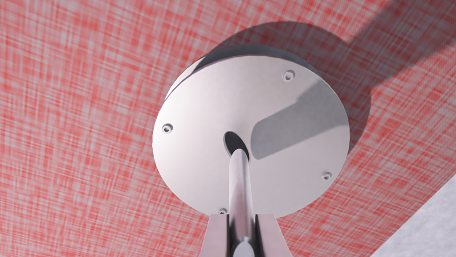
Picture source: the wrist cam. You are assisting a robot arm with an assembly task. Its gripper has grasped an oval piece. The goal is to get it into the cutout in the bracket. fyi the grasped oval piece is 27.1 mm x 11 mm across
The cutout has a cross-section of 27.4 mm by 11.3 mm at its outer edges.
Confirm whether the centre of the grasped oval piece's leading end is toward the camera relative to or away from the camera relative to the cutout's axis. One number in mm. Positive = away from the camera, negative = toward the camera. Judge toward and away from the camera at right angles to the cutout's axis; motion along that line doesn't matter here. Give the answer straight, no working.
+0.9
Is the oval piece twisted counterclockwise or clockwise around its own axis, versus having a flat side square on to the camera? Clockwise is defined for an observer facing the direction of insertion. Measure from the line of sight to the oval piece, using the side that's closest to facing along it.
clockwise
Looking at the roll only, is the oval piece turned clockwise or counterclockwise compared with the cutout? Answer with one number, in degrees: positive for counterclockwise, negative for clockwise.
-25
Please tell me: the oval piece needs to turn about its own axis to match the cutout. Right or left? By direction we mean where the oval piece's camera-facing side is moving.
left
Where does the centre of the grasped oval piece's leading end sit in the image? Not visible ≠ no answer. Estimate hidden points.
(238, 167)
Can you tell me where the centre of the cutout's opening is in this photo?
(237, 150)
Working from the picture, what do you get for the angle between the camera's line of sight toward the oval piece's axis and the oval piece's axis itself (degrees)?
37°
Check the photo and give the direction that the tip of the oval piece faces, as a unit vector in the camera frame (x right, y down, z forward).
[0.00, -0.49, 0.87]
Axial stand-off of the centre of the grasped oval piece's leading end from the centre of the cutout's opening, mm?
16.4 mm
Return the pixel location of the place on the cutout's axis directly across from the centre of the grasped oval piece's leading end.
(238, 166)
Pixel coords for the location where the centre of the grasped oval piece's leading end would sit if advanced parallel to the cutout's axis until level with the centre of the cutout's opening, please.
(238, 151)
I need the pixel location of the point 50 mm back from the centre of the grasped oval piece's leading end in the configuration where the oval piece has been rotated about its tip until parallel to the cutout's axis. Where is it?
(242, 241)
